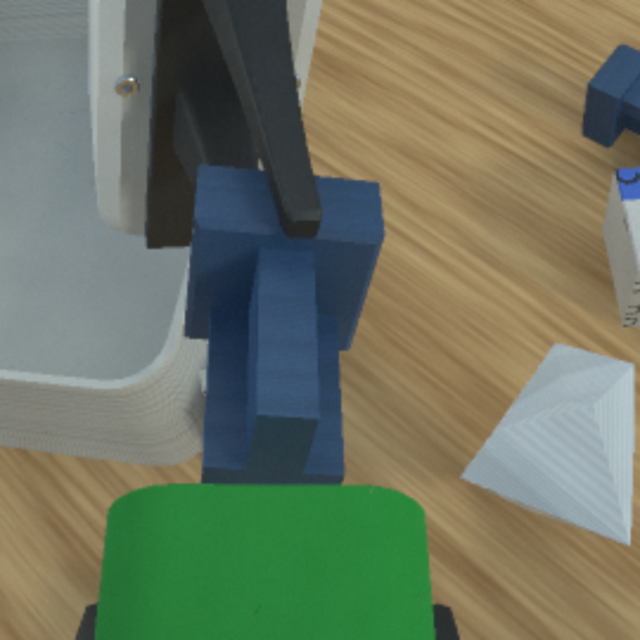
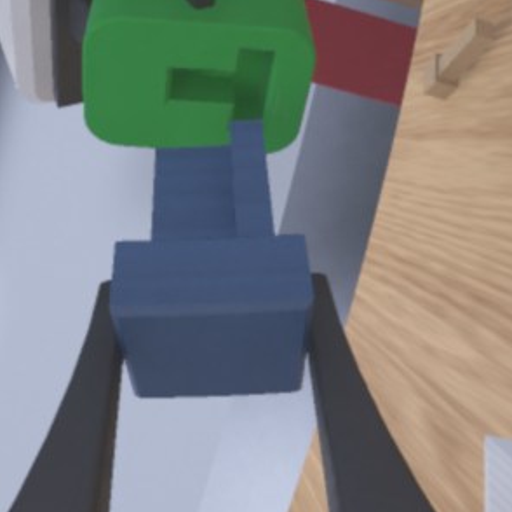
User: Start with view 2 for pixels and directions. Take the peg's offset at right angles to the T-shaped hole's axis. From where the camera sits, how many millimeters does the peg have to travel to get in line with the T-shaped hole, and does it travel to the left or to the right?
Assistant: 2.3 mm, to the right

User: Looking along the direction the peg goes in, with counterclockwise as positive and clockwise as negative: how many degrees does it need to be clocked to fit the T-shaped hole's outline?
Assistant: -8°

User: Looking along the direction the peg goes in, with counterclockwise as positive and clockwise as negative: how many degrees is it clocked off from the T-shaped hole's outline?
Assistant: 8°

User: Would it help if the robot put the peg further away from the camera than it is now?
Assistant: No
